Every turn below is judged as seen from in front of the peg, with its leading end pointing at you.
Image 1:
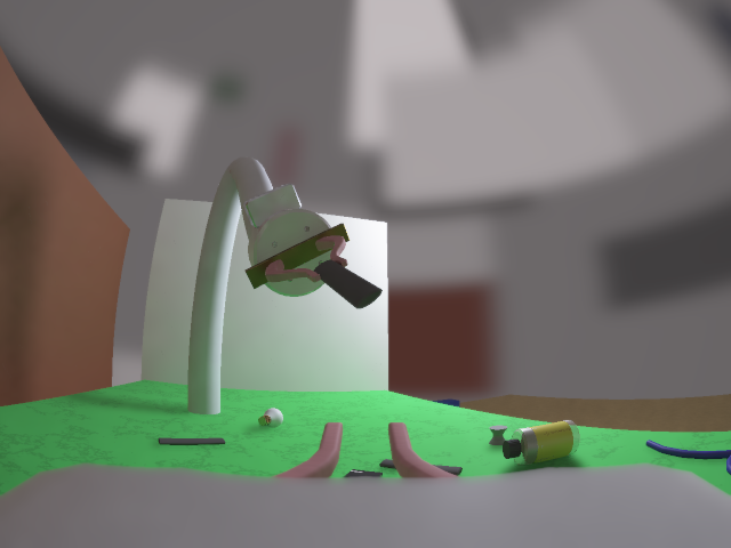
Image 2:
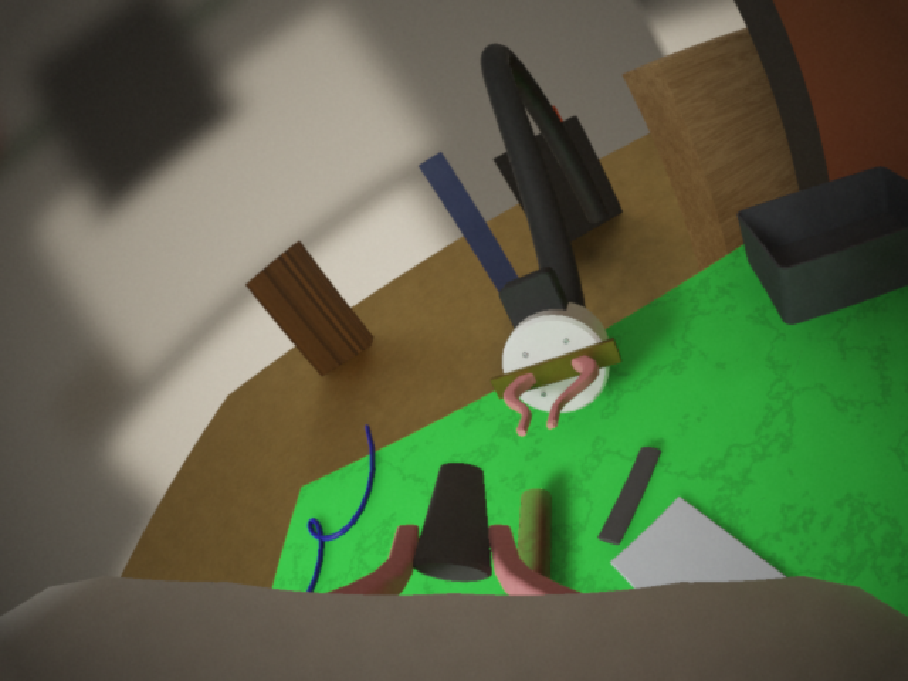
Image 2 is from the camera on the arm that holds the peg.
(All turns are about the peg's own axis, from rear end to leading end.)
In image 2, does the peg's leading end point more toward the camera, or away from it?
away
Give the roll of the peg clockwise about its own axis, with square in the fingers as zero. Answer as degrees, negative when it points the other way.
-7
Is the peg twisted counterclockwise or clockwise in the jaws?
counterclockwise
